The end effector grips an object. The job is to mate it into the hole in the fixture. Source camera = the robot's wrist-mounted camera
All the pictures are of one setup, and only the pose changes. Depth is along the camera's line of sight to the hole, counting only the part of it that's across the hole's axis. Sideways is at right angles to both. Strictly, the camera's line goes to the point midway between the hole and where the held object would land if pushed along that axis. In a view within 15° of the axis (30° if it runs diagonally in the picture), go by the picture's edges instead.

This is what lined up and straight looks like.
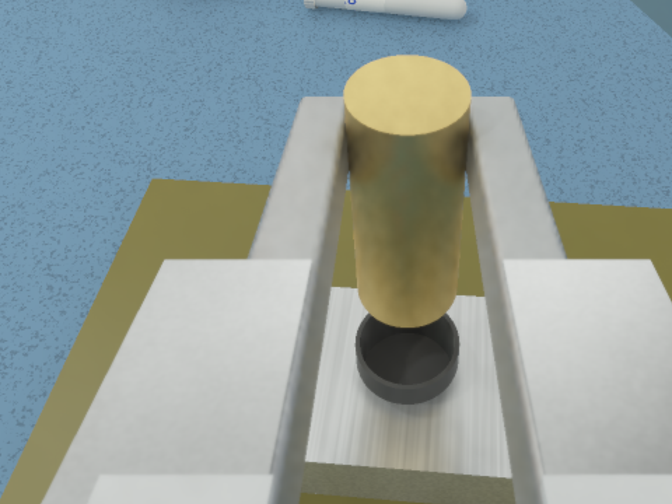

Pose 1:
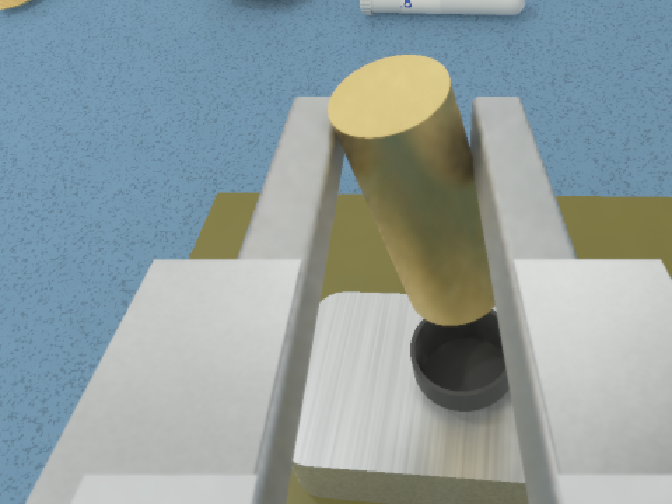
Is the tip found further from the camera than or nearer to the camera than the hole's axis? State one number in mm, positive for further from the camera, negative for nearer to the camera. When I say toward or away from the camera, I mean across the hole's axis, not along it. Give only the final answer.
2.6
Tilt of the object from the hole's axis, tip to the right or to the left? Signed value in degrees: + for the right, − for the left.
8.0
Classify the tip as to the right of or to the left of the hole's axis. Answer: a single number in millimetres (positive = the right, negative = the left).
0.6
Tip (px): (456, 282)
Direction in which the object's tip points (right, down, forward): [0.26, 0.73, 0.63]

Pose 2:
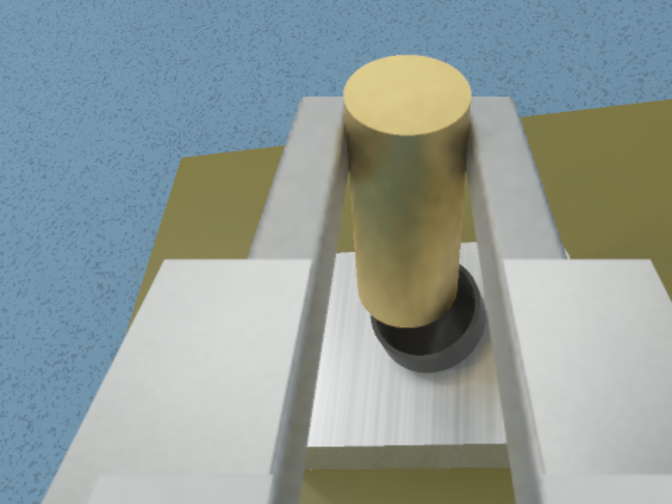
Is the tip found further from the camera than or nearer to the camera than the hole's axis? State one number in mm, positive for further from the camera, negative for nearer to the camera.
4.7
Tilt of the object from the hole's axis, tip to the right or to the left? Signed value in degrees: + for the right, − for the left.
-16.9
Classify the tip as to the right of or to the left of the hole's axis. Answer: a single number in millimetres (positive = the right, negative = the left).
-1.3
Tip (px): (407, 284)
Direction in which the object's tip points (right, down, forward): [0.00, 0.75, 0.66]

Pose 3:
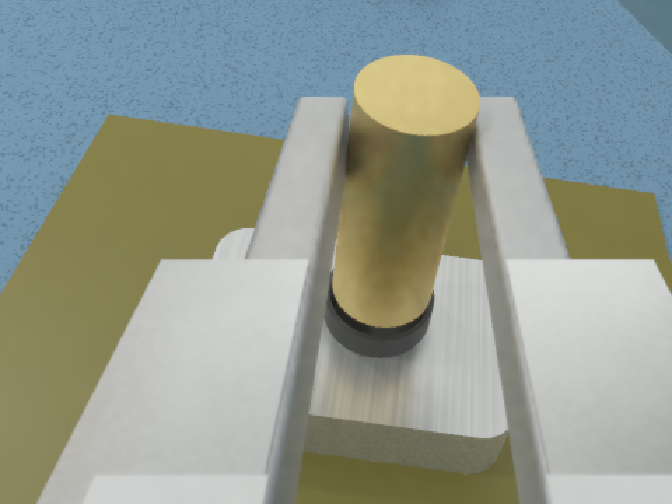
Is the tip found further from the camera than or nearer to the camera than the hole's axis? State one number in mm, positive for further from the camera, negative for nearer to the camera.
-2.8
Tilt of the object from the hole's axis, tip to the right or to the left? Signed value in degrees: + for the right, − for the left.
-0.7
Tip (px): (382, 284)
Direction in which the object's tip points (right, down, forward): [-0.13, 0.75, 0.65]
